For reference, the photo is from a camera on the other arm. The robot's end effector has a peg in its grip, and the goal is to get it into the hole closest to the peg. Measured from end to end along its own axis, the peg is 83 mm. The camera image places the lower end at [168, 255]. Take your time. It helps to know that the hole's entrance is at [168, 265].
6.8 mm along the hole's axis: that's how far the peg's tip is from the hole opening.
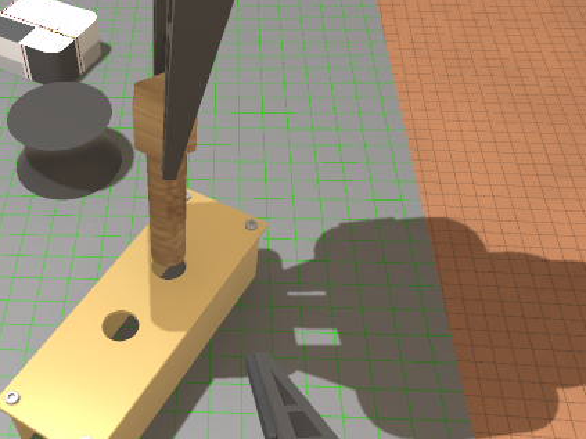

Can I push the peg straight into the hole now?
Yes. It's lined up and straight, so guide it straight in.
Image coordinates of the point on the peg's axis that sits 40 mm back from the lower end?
[167, 188]
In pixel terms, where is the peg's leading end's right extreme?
[180, 254]
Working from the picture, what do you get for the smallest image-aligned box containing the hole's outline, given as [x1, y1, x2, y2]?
[151, 252, 186, 279]
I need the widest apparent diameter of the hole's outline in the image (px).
35 px
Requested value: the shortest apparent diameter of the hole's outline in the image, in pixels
27 px
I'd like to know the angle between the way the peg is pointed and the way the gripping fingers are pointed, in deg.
7°
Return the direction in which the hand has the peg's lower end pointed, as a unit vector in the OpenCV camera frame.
[0.03, 0.58, 0.82]
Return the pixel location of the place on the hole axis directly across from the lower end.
[168, 255]
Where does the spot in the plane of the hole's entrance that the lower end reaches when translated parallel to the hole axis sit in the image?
[168, 265]
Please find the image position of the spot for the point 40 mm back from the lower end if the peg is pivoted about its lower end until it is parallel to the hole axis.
[164, 186]
